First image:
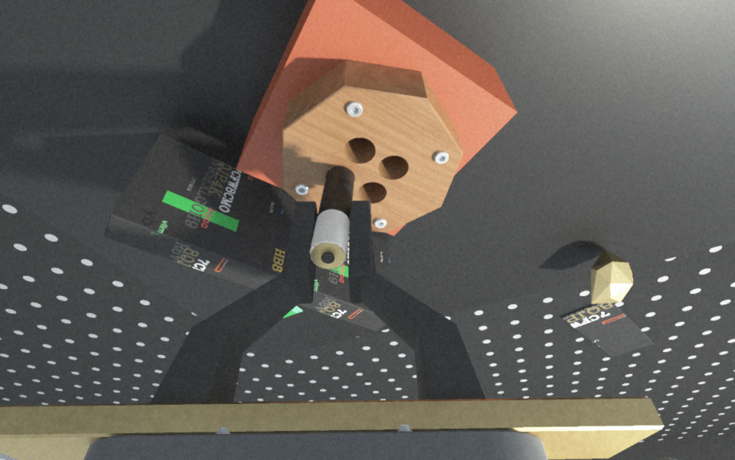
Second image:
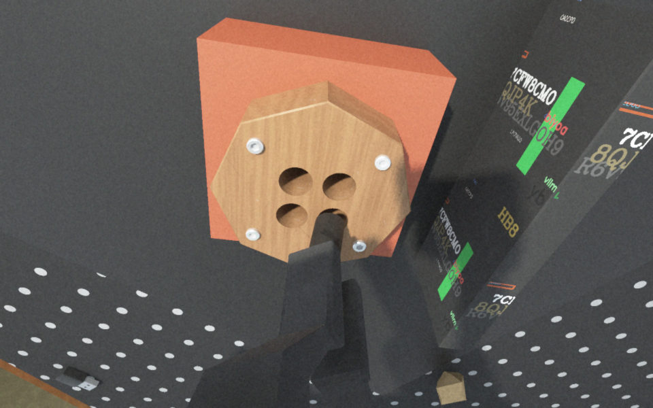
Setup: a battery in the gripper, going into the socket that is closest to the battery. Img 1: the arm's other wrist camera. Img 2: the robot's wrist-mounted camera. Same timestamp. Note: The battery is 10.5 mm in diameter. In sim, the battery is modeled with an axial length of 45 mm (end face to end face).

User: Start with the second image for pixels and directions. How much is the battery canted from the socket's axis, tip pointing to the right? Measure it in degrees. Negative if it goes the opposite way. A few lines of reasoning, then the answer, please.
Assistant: Tip at (330, 222)
10 mm back along its center line: (325, 244)
If it were straight, that would be at (330, 242)
The difference has a component of 4.6 px to the left
At about 3.05 px/mm, that's 4.6 / 3.05 = 1.5 mm
Its tail end leans asin(1.5 / 10) = 9° that way, so its tip points to the right
So: +9
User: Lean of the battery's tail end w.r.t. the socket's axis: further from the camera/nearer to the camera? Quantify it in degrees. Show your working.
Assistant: Tip at (330, 222)
10 mm back along its center line: (325, 244)
If it were straight, that would be at (330, 242)
The difference has a component of 2.2 px further from the camera
At about 2.24 px/mm, that's 2.2 / 2.24 = 1.0 mm
Its tail end leans asin(1.0 / 10) = 6° that way, so its tip points nearer to the camera
So: Further, 6°
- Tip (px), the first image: (340, 178)
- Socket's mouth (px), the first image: (340, 178)
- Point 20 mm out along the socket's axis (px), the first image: (337, 216)
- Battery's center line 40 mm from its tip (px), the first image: (329, 247)
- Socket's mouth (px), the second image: (332, 220)
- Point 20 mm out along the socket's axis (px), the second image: (333, 262)
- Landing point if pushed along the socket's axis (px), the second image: (330, 221)
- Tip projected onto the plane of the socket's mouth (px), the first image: (340, 176)
